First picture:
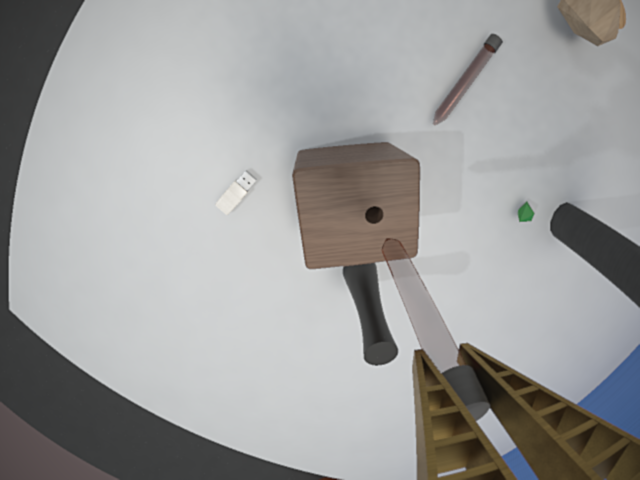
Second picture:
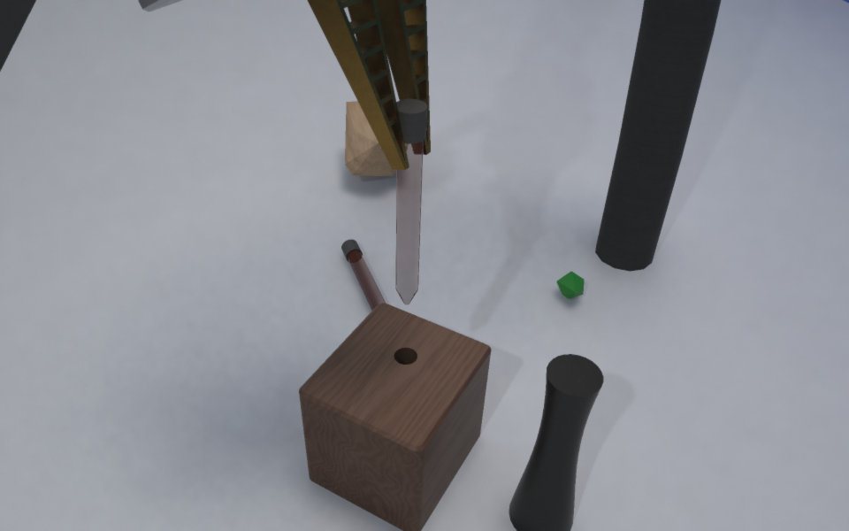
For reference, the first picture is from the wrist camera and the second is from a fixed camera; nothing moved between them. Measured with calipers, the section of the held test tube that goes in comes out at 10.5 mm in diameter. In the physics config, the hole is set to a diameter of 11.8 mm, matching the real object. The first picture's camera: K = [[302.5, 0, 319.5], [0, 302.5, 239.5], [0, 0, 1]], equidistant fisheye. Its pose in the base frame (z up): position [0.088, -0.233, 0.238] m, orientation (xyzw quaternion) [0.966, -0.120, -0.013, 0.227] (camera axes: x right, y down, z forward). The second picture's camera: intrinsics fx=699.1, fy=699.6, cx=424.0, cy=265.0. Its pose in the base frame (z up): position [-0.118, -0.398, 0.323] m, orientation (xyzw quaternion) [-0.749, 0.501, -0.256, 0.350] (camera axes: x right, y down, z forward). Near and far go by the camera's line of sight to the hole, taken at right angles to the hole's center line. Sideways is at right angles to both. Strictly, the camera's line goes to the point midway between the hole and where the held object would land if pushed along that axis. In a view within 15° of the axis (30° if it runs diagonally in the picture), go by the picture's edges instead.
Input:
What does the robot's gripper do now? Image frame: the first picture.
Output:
It's lined up and straight, so guide it straight in.
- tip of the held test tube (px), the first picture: [387, 240]
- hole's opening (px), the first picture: [374, 215]
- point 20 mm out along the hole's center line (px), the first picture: [381, 228]
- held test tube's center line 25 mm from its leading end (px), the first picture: [400, 265]
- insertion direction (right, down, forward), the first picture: [-0.03, -0.44, 0.90]
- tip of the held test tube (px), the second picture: [406, 303]
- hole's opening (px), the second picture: [405, 356]
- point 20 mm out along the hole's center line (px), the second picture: [406, 326]
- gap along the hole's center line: 34.9 mm
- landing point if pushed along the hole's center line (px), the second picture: [405, 355]
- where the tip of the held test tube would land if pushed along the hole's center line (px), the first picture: [374, 214]
